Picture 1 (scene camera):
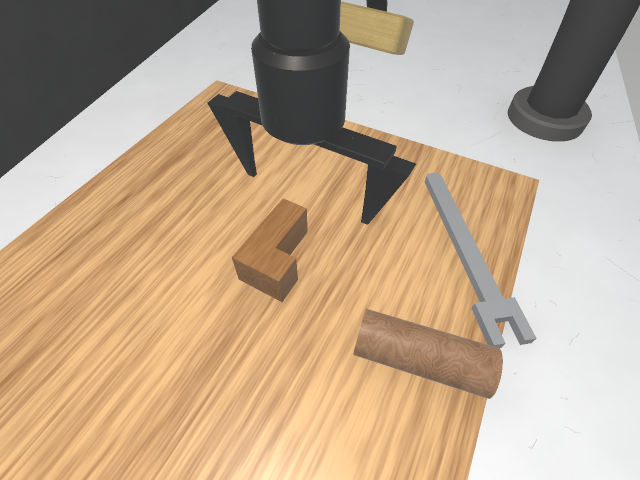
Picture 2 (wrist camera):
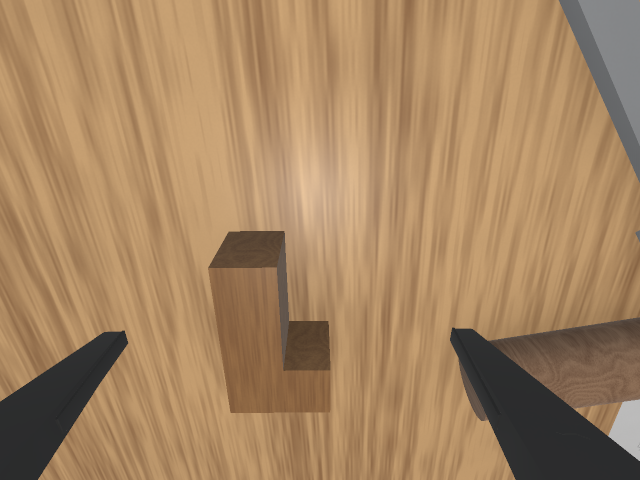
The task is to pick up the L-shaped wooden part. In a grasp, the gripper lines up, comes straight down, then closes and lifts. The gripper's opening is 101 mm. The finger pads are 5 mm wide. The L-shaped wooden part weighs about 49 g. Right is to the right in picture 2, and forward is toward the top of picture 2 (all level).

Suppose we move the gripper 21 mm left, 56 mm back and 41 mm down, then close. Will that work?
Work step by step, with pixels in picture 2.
Open fingertips: [150, 372] and [360, 371]
Their height above the table: 19 mm
Way in: clear.
The fingers overlap it by 15 mm from their tips.
Width at the pads: 45 mm
Once gripped, the pads press on it about 5° from head-on.
Weight: about 49 g
Center of mass: [268, 331], 23 mm horizontally from the middle of where it's gripped
The pads can hold that.
Answer: Yes

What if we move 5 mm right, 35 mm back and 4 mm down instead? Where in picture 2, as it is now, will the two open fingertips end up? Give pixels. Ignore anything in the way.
[167, 405] and [445, 402]

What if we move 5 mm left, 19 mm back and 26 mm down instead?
[156, 330] and [409, 328]

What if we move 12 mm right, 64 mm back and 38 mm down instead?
[220, 390] and [429, 388]

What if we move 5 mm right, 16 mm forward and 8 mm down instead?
[142, 279] and [464, 276]

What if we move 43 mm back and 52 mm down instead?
[197, 335] and [402, 333]

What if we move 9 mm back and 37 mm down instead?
[174, 295] and [417, 293]
